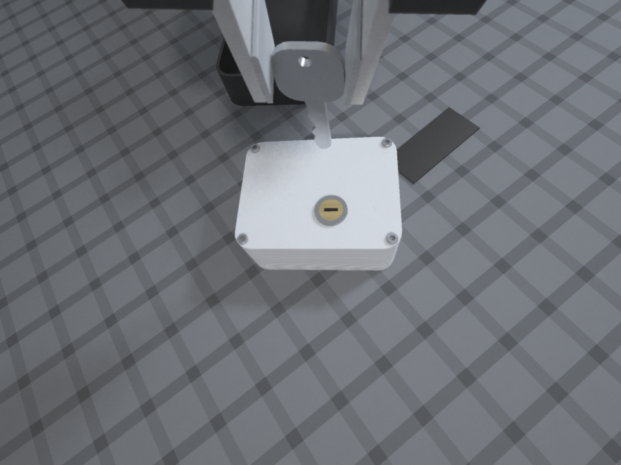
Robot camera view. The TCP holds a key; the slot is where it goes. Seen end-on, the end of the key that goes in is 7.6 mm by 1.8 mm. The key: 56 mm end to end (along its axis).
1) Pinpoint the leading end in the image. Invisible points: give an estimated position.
(323, 147)

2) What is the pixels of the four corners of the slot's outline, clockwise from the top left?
(324, 208), (338, 207), (337, 211), (323, 211)

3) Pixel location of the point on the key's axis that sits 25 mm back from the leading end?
(316, 112)

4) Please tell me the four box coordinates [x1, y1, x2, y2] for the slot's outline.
[323, 207, 338, 211]

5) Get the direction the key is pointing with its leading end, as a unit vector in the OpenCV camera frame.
[0.14, 0.27, 0.95]

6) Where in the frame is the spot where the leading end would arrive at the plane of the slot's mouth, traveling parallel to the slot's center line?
(330, 197)

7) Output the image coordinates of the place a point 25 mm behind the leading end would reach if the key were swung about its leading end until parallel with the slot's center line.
(317, 105)

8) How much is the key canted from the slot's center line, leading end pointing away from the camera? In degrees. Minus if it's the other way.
7

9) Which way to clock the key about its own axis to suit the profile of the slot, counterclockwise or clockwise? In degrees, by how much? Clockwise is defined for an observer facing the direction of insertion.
8 degrees counterclockwise

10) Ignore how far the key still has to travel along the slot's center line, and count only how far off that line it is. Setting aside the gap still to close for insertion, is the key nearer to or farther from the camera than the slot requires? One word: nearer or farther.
farther

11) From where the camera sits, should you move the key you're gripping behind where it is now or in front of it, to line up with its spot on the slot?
In front
